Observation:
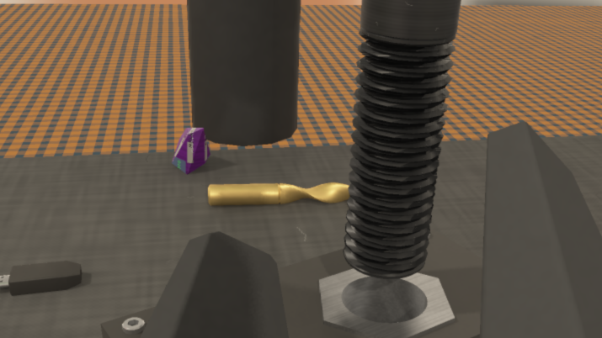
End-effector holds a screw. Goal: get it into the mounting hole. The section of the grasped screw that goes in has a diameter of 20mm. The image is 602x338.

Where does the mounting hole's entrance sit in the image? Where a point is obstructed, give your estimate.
(384, 298)
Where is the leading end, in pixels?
(384, 258)
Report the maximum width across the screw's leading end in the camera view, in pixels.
77
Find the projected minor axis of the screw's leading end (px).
39
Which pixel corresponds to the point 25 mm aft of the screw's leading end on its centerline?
(394, 160)
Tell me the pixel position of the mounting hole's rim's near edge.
(382, 322)
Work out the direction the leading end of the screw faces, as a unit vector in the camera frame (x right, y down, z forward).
[-0.06, 0.89, 0.46]
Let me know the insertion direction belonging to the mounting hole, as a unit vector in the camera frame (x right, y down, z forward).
[-0.04, 0.90, 0.44]
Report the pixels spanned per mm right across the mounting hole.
4.2
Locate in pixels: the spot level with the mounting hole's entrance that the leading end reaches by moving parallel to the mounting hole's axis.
(381, 292)
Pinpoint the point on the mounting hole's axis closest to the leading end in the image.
(387, 263)
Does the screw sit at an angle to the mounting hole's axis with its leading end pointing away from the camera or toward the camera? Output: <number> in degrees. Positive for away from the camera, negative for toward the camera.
1
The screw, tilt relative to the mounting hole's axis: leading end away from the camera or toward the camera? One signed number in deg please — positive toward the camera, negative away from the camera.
-1
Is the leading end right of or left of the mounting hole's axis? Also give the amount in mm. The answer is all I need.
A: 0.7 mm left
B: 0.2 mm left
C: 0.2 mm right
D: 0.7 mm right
A
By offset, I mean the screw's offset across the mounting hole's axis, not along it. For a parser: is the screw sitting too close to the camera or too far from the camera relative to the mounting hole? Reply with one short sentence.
It is too far from the camera.
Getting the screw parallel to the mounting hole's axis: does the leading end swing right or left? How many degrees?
1° right
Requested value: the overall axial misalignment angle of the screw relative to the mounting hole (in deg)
2
